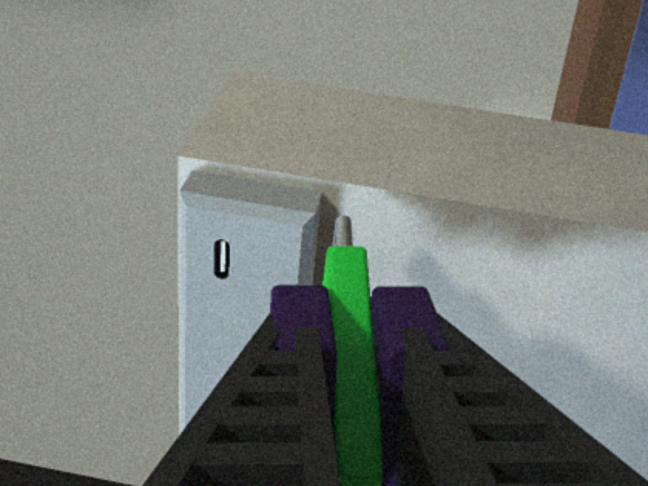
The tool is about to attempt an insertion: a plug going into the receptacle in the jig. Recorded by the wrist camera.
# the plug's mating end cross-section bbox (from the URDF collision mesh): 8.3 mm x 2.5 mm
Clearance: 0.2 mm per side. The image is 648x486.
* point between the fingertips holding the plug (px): [346, 349]
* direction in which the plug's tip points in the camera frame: [-0.04, -0.71, 0.71]

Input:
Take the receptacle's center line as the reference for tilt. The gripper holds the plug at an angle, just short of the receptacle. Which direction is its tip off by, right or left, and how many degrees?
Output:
Left, 15 degrees

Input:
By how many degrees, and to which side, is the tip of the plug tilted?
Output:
15° to the left
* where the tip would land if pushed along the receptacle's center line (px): [345, 215]
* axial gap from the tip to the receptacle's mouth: 4 mm
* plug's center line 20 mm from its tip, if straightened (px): [321, 316]

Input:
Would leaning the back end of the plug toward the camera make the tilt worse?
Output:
No

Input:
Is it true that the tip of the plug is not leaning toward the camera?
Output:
No
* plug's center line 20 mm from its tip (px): [348, 344]
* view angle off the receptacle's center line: 41°
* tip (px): [341, 231]

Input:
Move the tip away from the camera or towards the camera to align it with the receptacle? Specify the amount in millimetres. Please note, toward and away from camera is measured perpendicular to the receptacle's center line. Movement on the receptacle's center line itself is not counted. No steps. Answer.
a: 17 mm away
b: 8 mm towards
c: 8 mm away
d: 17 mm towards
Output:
a

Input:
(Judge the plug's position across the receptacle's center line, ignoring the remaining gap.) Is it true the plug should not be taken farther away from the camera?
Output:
No
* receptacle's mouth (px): [221, 259]

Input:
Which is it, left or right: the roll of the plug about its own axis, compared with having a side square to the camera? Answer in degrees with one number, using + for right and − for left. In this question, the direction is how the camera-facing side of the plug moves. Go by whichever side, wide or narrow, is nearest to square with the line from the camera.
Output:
+7
